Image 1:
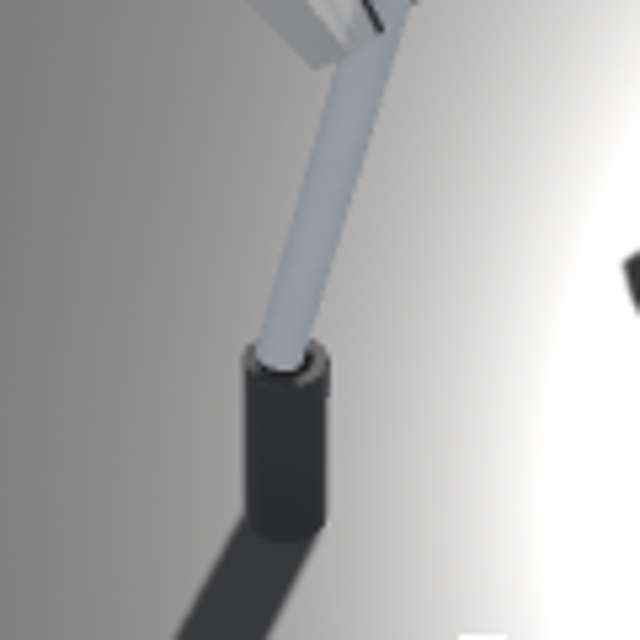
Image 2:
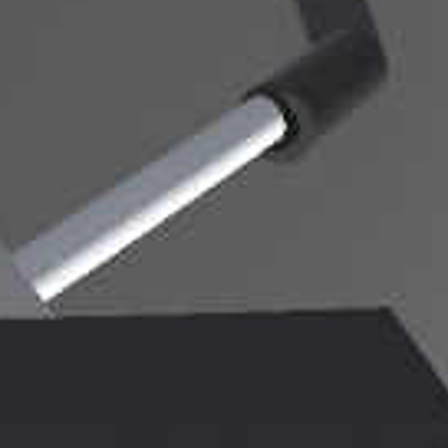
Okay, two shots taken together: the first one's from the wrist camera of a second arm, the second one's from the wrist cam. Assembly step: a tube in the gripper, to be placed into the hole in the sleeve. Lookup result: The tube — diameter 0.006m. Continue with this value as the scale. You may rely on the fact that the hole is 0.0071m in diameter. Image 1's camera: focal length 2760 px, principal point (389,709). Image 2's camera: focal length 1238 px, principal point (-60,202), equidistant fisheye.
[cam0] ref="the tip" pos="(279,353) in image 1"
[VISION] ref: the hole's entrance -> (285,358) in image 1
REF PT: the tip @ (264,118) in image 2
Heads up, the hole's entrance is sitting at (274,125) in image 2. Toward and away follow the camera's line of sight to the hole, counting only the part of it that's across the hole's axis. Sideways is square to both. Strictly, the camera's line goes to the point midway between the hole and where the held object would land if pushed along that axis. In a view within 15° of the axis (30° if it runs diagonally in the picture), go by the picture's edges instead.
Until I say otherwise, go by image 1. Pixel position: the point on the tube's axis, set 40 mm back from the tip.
(356,90)
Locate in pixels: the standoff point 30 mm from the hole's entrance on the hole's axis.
(285,157)
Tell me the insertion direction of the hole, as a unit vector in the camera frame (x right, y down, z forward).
[-0.03, 0.68, 0.74]
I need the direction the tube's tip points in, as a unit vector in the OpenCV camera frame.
[-0.25, 0.64, 0.73]
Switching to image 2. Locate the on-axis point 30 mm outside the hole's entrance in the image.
(152,217)
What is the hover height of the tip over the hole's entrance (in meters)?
0.0020 m
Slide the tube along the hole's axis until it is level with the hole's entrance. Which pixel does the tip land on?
(272,113)
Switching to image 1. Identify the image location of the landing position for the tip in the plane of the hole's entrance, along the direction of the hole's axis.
(279,366)
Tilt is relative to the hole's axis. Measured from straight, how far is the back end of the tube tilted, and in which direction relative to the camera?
2°, toward the camera
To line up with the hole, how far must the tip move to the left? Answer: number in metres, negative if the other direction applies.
-0.0008
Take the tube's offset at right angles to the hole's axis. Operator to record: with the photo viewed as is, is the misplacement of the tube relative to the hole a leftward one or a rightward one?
Leftward
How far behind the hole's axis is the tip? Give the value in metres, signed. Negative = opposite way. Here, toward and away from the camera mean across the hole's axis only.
-0.0014
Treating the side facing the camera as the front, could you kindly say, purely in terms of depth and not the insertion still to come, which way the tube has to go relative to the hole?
Toward the back
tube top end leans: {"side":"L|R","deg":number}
{"side":"R","deg":13}
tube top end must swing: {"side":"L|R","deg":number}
{"side":"L","deg":13}
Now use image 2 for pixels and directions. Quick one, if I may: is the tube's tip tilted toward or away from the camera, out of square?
Toward
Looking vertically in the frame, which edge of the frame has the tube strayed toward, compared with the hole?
The top edge
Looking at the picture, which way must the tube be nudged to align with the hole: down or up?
Down
